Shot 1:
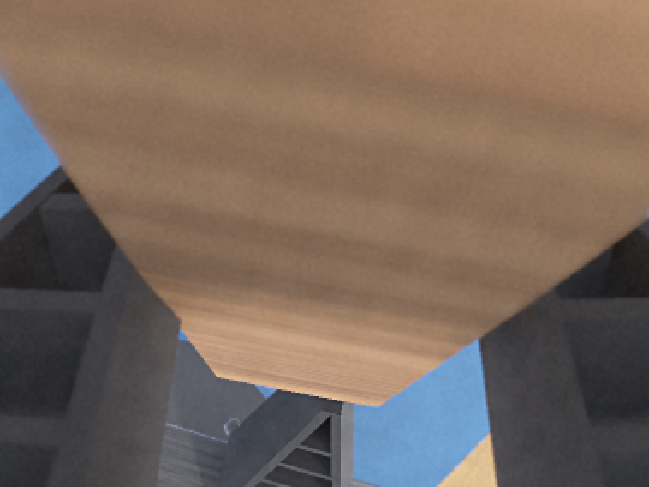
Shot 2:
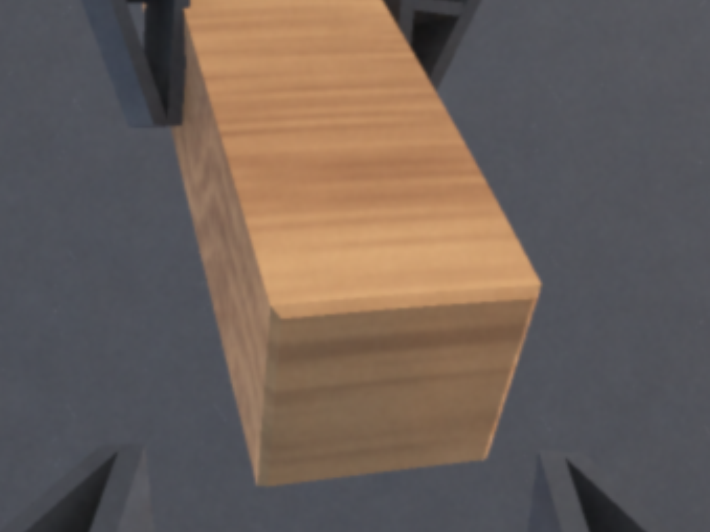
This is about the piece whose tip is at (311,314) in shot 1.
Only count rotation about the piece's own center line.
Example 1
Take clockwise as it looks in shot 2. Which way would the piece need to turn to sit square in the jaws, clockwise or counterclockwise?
clockwise

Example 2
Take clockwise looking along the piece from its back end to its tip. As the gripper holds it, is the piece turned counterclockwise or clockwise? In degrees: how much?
clockwise, 9.4°

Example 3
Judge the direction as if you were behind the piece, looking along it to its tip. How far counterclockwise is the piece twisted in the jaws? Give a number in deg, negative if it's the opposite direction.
-9.4

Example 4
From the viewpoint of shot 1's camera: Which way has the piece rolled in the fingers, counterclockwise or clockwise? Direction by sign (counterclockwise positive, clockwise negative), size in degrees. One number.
-9.4
